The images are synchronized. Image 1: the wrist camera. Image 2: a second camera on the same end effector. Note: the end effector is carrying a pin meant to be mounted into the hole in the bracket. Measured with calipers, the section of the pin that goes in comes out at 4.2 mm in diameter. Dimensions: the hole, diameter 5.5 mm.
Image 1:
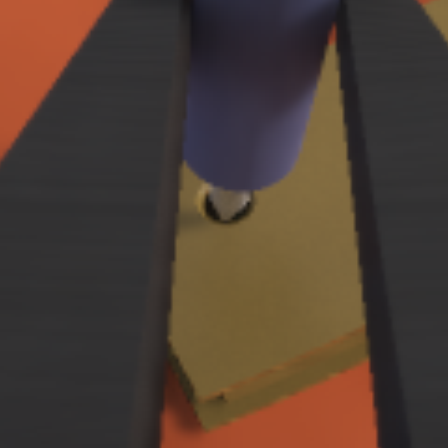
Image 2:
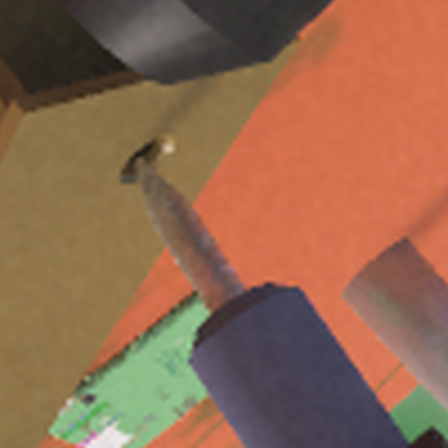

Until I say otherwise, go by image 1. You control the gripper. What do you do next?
Swing the pin's back end 6° to the left, pivoting on its tip. Shift the pin 2.6 mm further from the camera. Then slide it straight in.
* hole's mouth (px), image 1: (225, 200)
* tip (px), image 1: (224, 219)
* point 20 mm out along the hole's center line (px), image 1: (220, 114)
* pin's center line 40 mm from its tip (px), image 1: (259, 28)
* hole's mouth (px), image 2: (147, 160)
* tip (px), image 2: (136, 159)
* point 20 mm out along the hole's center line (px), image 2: (274, 314)
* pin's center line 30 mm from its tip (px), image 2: (310, 421)
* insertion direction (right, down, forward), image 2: [-0.66, -0.70, 0.27]
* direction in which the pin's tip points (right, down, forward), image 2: [-0.58, -0.77, 0.26]
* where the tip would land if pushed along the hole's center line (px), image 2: (135, 157)
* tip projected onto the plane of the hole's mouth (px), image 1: (224, 219)
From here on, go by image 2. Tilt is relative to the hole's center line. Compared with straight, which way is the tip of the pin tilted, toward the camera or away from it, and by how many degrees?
Toward the camera, 2°
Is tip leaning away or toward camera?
toward
